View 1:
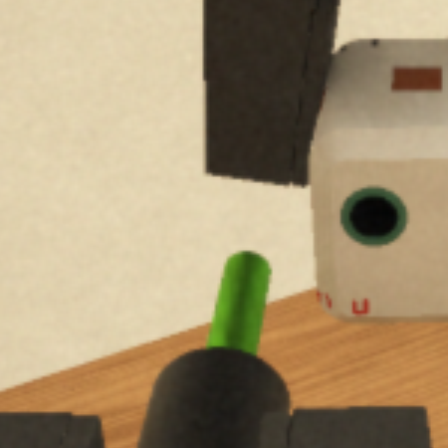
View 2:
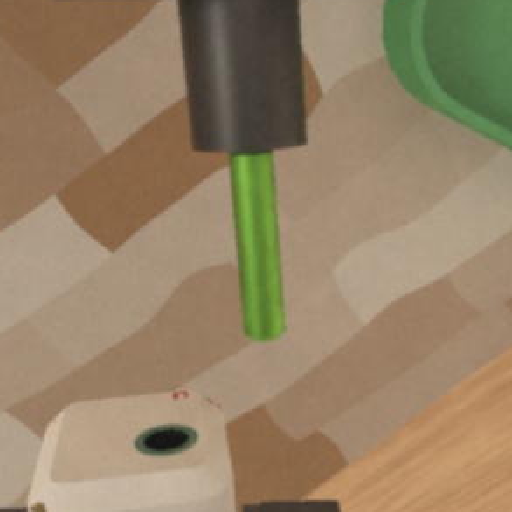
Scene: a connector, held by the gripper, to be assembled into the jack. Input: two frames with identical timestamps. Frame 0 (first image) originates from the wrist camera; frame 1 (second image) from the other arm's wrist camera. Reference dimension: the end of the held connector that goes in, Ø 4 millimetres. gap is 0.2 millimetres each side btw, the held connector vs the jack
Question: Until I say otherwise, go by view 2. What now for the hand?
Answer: Swing the connector's back end 3.8° closer to the camera, pivoting on its tip. Move the connector 0.010 m left. Then push it straight in.
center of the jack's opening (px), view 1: [373, 216]
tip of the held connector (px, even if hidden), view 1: [248, 266]
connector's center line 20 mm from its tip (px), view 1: [217, 420]
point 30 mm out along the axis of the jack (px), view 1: [352, 409]
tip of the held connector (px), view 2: [265, 337]
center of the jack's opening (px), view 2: [166, 439]
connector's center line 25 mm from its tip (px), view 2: [243, 64]
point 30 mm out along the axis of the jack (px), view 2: [134, 131]
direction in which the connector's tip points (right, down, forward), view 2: [0.04, 0.95, 0.30]
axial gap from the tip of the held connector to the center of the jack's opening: 0.010 m
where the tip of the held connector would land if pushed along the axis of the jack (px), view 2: [269, 431]
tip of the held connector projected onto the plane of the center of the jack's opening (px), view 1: [263, 210]
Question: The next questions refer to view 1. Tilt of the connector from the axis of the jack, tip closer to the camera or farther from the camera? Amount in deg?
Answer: closer, 3.5°
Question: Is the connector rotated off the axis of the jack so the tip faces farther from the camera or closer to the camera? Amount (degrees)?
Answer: closer, 3.5°
